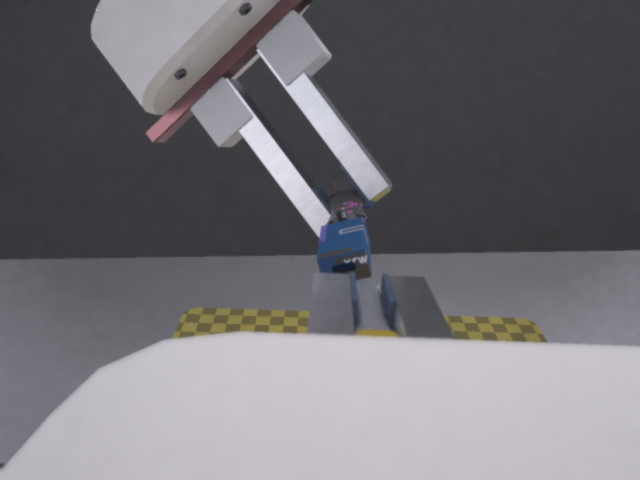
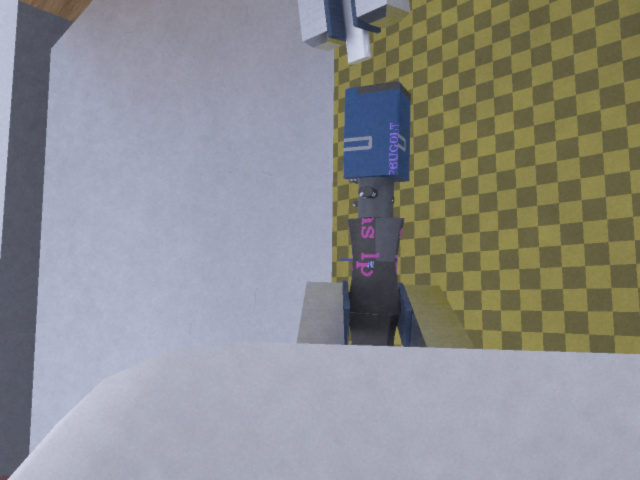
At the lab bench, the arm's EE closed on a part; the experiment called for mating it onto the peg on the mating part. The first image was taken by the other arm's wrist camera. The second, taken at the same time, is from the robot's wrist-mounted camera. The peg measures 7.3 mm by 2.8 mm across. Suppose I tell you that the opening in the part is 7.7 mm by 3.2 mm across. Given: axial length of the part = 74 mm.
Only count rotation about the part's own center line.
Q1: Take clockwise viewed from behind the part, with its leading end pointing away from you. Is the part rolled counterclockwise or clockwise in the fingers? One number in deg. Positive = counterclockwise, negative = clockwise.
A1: 25.2
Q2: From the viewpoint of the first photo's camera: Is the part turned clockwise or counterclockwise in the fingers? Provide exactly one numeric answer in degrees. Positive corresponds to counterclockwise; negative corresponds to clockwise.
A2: -25.2
